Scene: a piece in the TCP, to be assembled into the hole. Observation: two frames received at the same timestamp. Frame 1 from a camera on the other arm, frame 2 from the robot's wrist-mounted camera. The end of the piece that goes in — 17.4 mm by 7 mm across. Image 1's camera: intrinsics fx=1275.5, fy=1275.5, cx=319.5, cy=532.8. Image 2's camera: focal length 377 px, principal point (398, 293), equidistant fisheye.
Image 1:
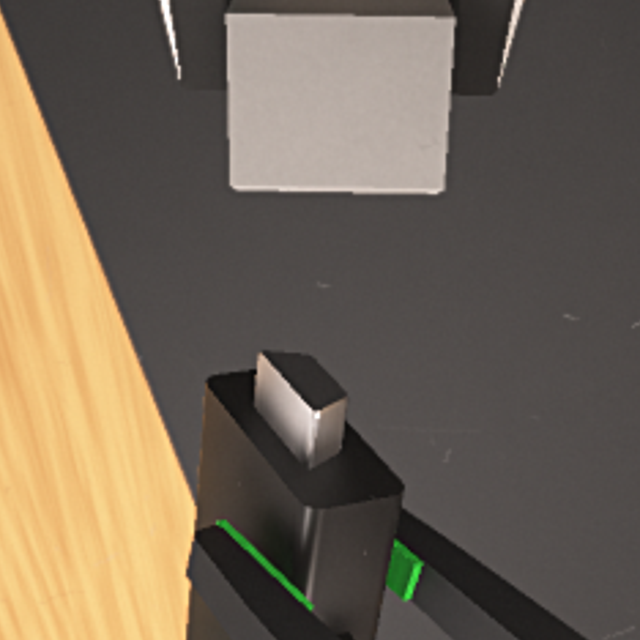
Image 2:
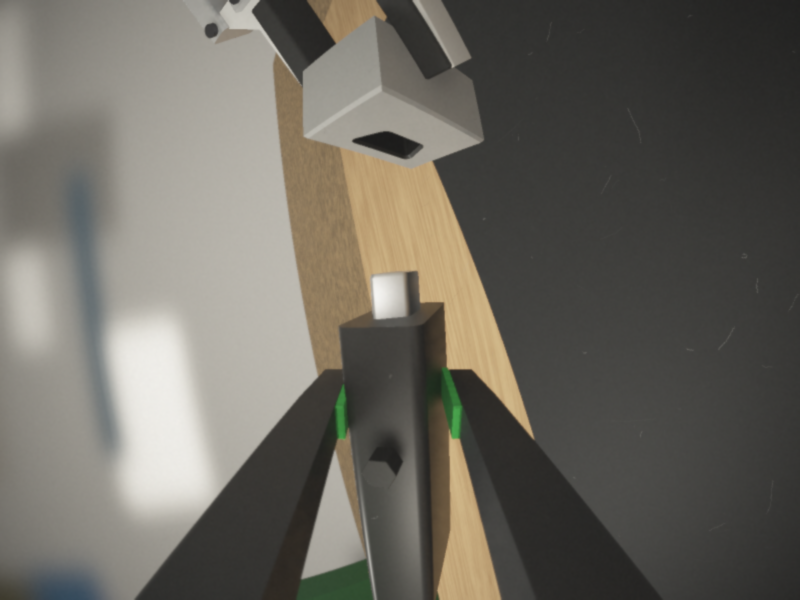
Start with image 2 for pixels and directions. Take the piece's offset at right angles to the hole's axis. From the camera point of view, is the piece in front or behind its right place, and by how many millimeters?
In front, 2.0 mm
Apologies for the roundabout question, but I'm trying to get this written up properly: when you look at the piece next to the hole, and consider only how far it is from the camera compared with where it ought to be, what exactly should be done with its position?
Move it farther from the camera
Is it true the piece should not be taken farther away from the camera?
No
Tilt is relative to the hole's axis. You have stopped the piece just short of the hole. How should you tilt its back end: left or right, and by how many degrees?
Right, 2°
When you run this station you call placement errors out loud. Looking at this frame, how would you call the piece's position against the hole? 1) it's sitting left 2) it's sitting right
1
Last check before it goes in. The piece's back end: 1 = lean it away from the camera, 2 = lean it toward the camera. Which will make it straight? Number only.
2
